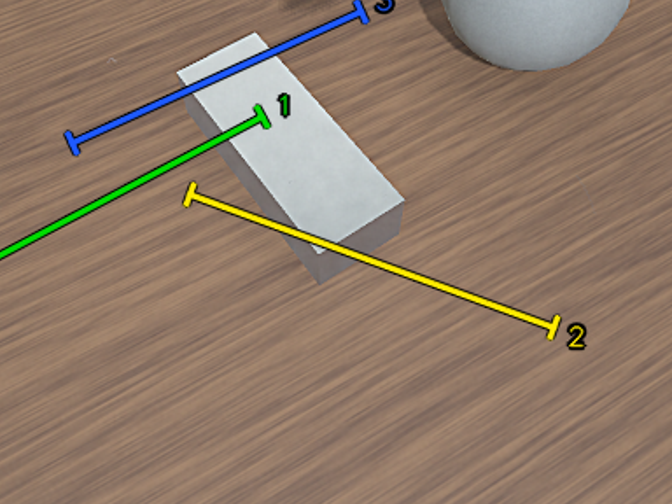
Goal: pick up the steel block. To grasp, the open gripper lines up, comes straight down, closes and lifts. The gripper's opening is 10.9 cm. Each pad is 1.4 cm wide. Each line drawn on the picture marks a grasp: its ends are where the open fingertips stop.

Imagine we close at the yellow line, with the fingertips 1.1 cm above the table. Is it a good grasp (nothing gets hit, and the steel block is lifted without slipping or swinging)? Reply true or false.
false
